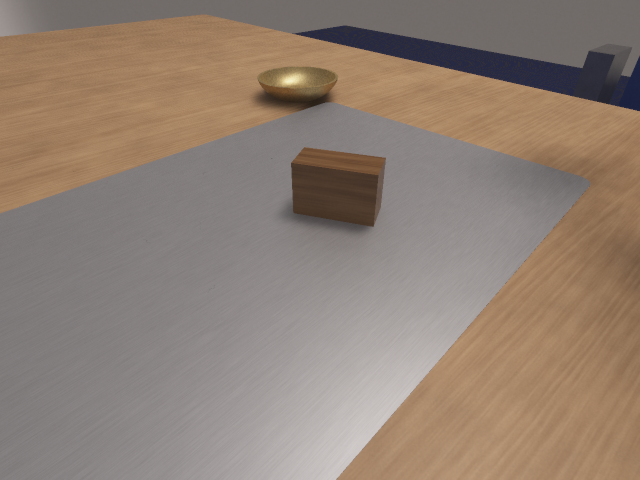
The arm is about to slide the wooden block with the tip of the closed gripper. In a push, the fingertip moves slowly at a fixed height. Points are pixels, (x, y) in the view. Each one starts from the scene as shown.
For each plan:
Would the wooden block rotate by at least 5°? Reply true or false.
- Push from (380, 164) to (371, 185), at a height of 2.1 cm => true
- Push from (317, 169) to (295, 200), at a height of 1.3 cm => true
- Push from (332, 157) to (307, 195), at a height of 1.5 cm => true
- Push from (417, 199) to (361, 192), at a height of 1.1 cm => true
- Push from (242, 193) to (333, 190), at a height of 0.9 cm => true
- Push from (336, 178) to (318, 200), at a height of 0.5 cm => true
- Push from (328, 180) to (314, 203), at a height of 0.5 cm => true
